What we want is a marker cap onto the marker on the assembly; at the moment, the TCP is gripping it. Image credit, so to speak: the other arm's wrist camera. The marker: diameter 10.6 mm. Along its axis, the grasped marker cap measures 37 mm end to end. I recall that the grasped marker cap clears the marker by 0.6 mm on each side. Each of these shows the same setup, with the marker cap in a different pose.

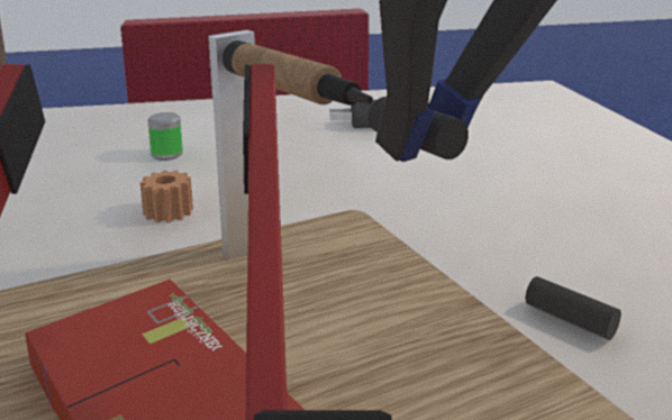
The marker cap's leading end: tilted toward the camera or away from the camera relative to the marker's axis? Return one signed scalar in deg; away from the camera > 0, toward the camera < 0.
6
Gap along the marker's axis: 6.6 mm

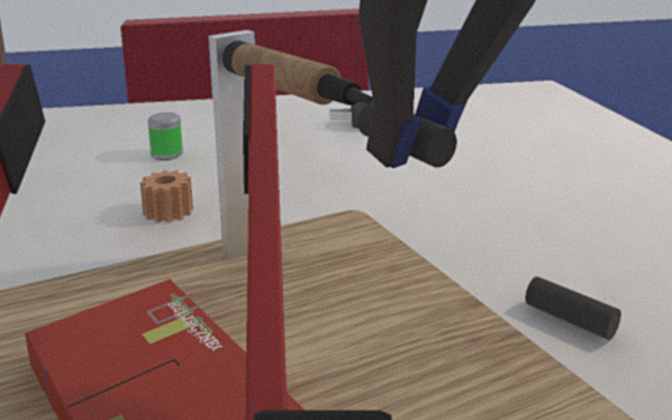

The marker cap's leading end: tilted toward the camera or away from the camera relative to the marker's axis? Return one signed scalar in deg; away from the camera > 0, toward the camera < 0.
1

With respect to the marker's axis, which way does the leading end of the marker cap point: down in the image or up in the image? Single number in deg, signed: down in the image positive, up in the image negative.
-2
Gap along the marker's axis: 0.4 mm

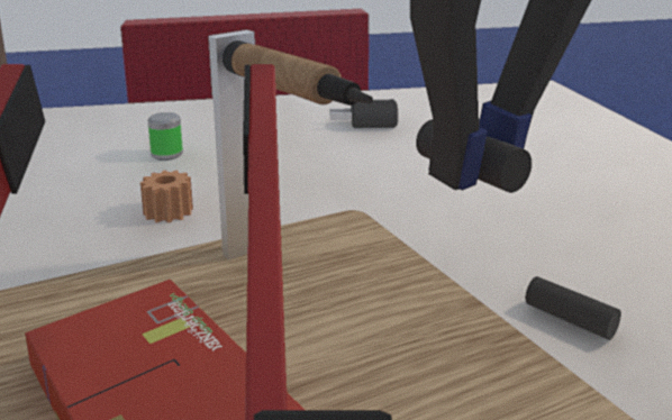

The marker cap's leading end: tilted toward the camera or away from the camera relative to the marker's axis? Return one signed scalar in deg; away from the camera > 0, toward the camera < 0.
3

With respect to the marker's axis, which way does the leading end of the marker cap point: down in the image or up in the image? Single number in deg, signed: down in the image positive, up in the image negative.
-1
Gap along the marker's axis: 28.3 mm
